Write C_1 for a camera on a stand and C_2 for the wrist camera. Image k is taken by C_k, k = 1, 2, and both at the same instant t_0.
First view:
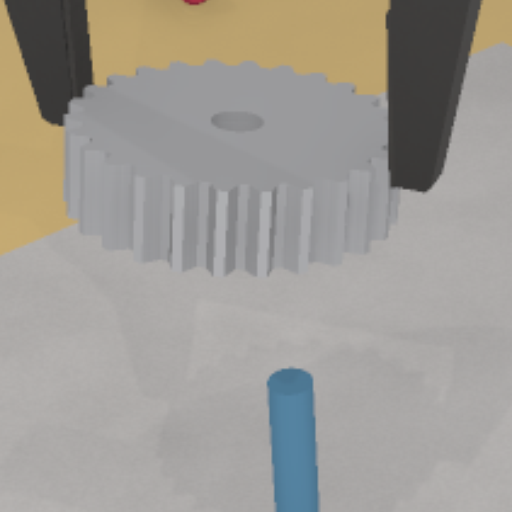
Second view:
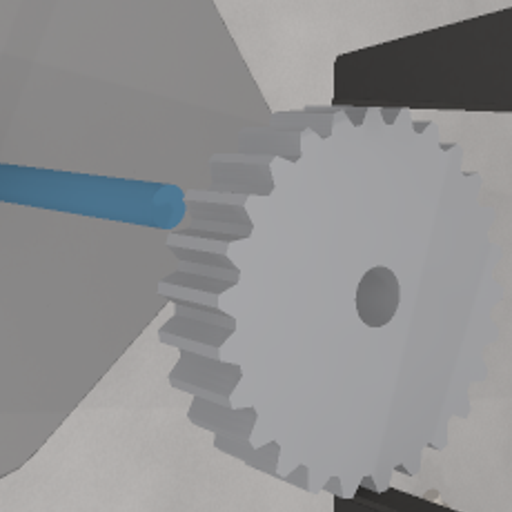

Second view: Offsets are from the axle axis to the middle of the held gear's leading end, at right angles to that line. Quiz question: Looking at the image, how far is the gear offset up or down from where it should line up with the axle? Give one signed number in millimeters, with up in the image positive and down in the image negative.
-6.5 mm

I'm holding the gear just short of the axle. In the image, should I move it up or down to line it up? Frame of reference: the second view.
up

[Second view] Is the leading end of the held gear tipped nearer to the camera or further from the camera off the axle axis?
further

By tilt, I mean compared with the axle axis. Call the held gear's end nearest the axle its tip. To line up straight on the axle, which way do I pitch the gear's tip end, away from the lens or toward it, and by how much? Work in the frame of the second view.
Toward the lens, 8°
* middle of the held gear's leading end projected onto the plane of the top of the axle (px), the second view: (167, 255)
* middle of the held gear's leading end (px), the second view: (313, 284)
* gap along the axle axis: 0.0269 m
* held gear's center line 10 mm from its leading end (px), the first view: (236, 131)
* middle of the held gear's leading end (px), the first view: (233, 202)
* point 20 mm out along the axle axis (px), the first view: (283, 257)
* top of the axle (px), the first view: (290, 381)
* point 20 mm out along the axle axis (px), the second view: (272, 222)
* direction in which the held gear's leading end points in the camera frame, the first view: [-0.12, 0.91, 0.41]
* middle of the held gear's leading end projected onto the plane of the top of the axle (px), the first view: (245, 371)
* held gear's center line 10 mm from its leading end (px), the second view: (369, 295)
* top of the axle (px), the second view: (168, 206)

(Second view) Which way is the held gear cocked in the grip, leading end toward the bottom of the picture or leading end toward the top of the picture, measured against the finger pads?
down

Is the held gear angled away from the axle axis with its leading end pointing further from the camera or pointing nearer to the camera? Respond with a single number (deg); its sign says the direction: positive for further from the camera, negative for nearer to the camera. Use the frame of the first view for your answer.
-6

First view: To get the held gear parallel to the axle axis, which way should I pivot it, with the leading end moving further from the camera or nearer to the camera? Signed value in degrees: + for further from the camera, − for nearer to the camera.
6

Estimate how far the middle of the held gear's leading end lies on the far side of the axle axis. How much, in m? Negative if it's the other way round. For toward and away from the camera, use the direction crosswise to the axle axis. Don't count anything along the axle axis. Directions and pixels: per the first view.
0.0031

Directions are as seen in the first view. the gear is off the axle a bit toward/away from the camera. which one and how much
away, 3.1 mm
